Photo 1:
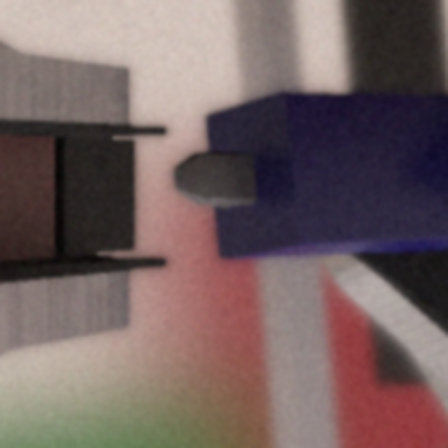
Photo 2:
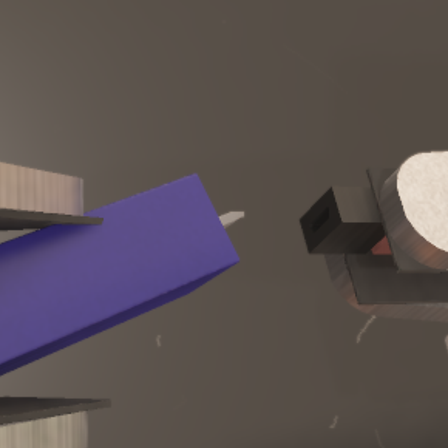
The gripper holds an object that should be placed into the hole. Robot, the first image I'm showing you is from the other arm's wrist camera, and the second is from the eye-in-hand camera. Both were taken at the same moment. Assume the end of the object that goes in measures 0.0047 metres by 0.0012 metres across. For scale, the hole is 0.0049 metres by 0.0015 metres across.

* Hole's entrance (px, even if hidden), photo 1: (109, 195)
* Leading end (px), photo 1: (174, 178)
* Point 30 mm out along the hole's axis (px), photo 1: (302, 191)
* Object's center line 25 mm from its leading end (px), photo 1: (397, 175)
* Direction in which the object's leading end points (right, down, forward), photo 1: [-0.74, 0.01, -0.67]
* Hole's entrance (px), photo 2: (320, 220)
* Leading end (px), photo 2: (240, 216)
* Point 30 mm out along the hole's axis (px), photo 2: (100, 216)
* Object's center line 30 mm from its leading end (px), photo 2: (37, 297)
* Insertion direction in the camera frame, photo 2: [0.86, -0.02, 0.51]
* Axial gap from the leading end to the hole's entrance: 10.7 mm
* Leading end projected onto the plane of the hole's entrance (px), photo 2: (313, 217)
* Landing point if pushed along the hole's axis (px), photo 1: (96, 179)
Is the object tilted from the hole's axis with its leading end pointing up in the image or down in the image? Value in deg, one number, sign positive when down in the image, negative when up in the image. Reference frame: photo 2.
-18
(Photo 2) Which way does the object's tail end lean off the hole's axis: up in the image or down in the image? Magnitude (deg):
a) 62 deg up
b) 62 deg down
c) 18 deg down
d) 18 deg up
c
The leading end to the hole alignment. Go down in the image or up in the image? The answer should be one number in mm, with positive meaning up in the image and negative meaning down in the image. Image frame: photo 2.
-0.4
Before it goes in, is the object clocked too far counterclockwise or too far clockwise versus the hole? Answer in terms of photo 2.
clockwise
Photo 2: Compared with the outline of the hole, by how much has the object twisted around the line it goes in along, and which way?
Clockwise, 9°.
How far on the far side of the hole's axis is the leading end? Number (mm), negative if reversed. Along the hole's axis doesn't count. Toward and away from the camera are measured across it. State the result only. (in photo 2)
+1.6
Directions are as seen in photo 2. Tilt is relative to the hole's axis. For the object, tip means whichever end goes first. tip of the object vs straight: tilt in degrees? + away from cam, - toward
+10°
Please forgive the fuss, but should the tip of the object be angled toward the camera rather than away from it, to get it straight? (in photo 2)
Yes
